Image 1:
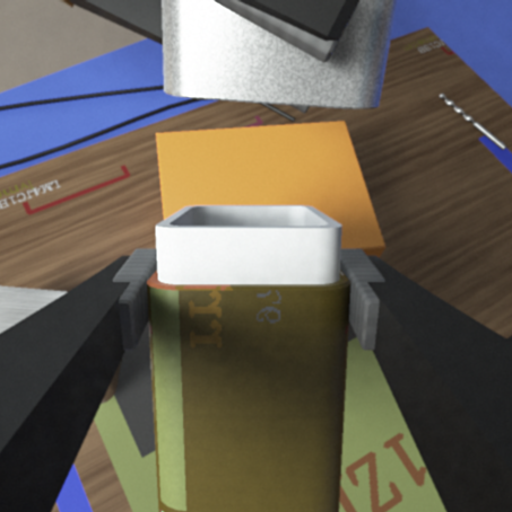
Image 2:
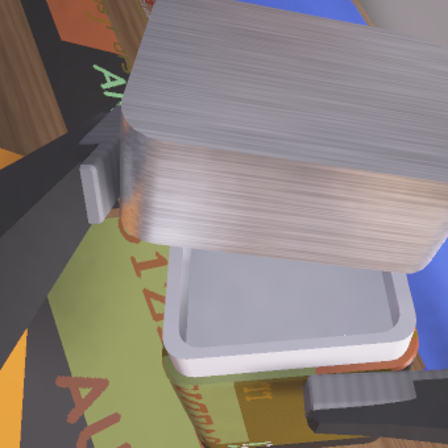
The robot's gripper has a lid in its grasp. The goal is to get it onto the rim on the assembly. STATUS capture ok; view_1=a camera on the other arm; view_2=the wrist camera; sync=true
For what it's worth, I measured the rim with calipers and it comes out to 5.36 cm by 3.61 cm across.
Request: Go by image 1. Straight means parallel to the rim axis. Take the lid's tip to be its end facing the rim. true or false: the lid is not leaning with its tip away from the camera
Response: false
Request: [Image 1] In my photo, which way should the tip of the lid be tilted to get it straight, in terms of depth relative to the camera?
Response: Toward the camera
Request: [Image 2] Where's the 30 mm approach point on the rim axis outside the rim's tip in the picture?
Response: (282, 192)
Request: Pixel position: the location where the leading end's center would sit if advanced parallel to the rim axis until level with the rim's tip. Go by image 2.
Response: (285, 247)
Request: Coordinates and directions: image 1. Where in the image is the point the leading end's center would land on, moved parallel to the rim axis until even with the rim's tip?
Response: (273, 214)
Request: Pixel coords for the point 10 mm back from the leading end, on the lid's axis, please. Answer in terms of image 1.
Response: (278, 38)
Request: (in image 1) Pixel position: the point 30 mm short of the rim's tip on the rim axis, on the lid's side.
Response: (248, 80)
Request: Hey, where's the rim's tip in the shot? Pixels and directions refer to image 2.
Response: (286, 270)
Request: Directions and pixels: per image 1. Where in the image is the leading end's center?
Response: (274, 88)
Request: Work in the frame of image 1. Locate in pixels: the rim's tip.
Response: (248, 214)
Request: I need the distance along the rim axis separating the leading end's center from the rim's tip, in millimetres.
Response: 28.1
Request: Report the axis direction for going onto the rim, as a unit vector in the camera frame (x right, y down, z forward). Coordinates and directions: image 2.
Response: [0.02, 0.68, 0.73]
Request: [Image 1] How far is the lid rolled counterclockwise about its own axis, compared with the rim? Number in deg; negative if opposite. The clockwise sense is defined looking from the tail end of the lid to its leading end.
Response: -4
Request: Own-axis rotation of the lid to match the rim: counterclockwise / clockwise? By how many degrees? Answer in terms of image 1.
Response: 4° counterclockwise
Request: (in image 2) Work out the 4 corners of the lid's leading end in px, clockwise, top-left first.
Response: (153, 86), (402, 127), (438, 278), (110, 239)
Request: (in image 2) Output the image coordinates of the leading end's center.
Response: (282, 173)
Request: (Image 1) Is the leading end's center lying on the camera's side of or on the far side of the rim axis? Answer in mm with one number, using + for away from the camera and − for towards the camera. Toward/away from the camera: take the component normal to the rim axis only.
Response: -0.2
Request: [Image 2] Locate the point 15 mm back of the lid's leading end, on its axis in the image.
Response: (300, 118)
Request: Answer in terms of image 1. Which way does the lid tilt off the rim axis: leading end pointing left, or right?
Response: Left
